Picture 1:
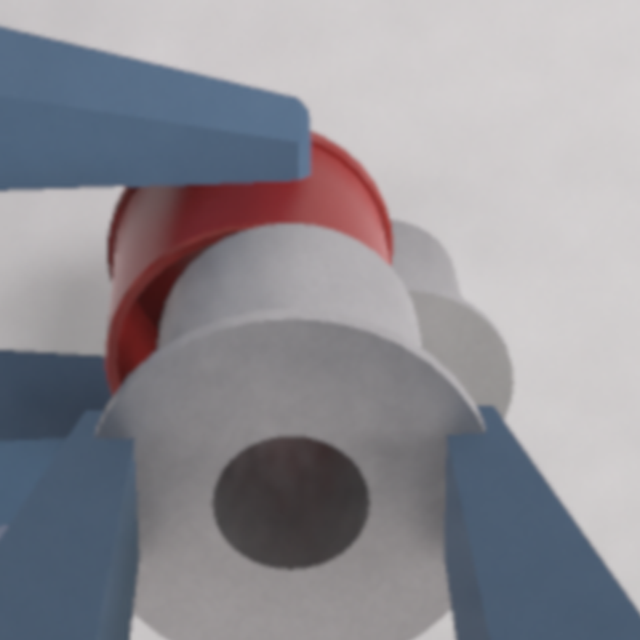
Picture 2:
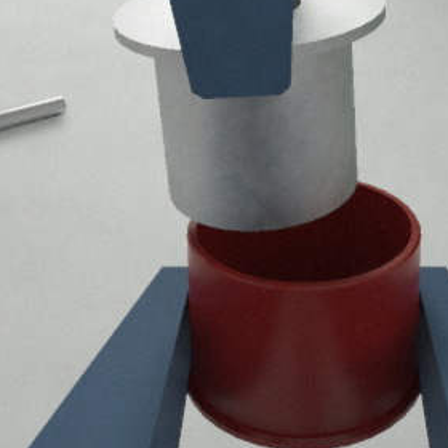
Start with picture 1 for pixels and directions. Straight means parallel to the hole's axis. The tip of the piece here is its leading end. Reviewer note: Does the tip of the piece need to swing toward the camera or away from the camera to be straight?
The tip needs to swing 3° toward the camera.
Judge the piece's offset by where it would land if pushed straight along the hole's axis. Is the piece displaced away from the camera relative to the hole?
No
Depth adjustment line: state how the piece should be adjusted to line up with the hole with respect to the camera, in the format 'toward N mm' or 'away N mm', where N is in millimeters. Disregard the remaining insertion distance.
away 6.8 mm
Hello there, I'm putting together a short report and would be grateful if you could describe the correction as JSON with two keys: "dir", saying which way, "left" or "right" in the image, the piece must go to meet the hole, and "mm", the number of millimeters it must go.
{"dir": "left", "mm": 4.5}
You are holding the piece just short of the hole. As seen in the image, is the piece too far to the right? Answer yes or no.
Yes
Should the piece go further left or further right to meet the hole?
left
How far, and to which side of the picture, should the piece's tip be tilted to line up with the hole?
3° to the left
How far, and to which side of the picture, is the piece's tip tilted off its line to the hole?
3° to the right
